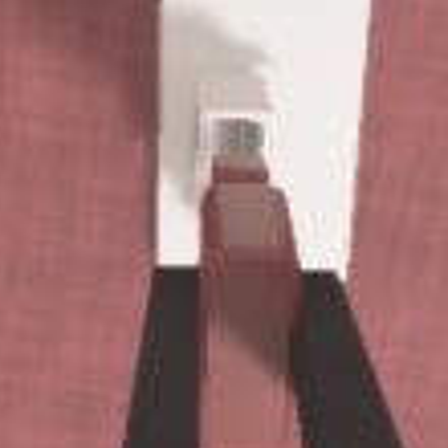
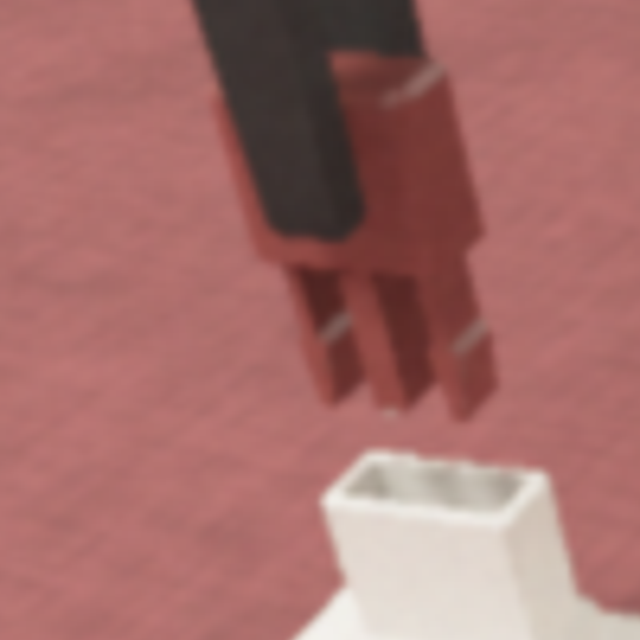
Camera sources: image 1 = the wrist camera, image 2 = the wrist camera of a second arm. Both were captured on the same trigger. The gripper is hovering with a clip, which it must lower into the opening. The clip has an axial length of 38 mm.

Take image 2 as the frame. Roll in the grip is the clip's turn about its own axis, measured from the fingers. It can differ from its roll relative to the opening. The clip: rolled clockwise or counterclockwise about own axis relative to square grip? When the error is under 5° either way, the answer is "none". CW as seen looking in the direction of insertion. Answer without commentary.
none
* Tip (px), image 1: x=236, y=221
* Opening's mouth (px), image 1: x=233, y=191
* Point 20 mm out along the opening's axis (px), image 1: x=238, y=246
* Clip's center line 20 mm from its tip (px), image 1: x=241, y=285
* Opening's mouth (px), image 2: x=434, y=486
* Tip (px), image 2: x=410, y=397
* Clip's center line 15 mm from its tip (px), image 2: x=377, y=275
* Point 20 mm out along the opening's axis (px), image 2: x=392, y=330
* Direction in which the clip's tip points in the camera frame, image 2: [0.18, 0.84, 0.51]
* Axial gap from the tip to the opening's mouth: 11.7 mm
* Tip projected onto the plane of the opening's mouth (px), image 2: x=434, y=486
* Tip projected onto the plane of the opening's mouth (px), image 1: x=233, y=191
